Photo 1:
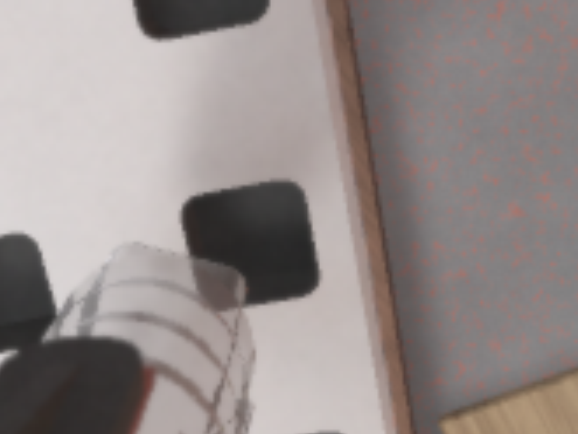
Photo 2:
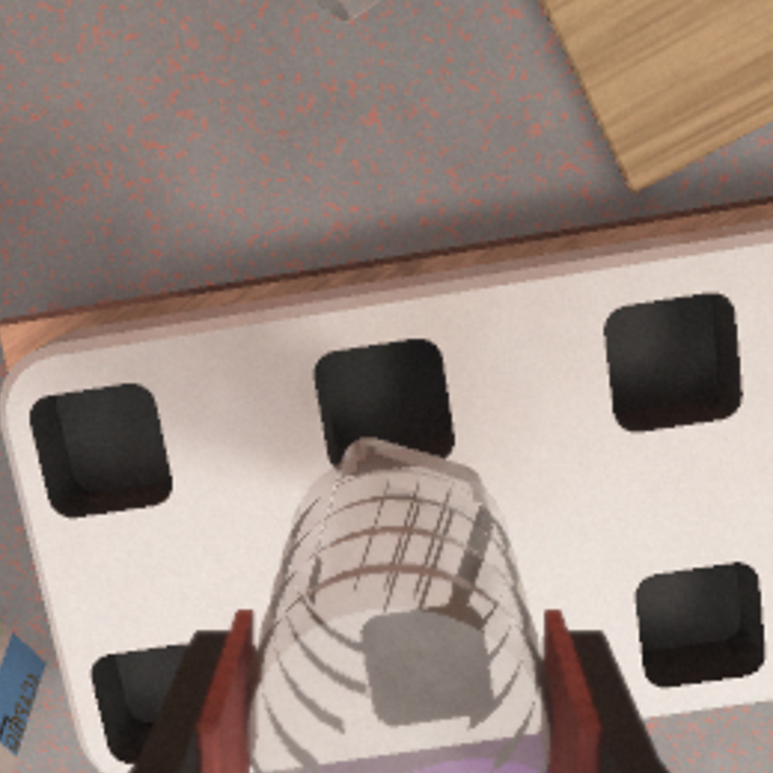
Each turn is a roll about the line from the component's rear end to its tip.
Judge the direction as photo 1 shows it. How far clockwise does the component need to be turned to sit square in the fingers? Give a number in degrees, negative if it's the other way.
-17
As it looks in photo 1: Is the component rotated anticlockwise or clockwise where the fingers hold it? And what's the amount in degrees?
17 deg clockwise
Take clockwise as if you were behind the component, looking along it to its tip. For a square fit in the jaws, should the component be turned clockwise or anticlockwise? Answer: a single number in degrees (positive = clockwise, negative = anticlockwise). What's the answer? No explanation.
-17
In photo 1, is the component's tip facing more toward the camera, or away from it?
away
